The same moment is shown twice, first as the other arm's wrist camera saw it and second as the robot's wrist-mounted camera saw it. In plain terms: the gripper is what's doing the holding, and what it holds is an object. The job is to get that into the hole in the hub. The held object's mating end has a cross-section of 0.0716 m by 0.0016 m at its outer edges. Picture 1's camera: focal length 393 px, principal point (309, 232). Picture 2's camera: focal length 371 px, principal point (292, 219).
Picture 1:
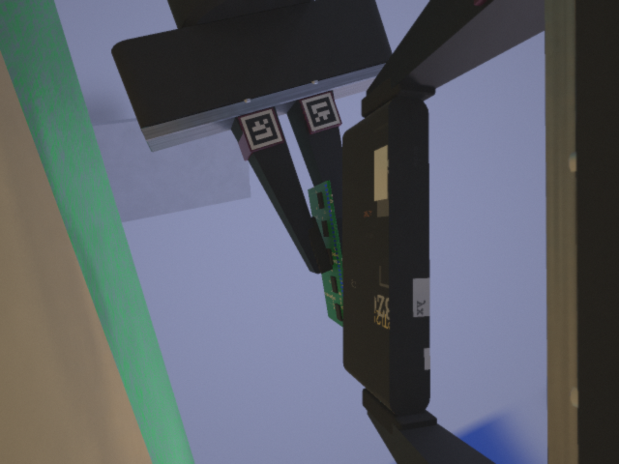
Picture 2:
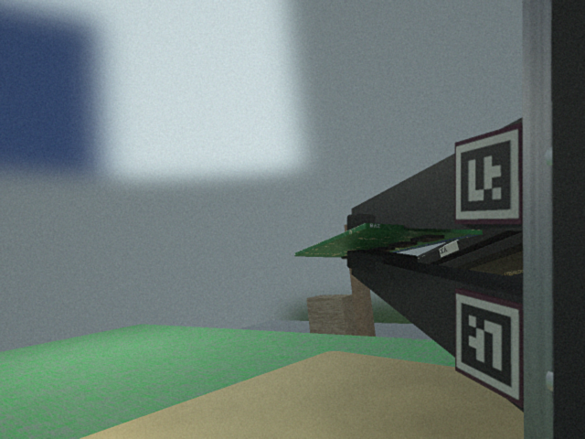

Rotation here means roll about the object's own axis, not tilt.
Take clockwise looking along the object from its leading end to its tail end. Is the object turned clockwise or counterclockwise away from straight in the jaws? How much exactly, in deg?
11 deg clockwise

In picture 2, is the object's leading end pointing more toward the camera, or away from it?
away

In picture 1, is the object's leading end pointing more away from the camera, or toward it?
toward

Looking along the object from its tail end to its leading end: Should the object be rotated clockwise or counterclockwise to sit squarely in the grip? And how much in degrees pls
11 deg clockwise

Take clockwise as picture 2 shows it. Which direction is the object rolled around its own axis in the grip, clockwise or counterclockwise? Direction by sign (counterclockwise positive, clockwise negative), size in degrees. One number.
11
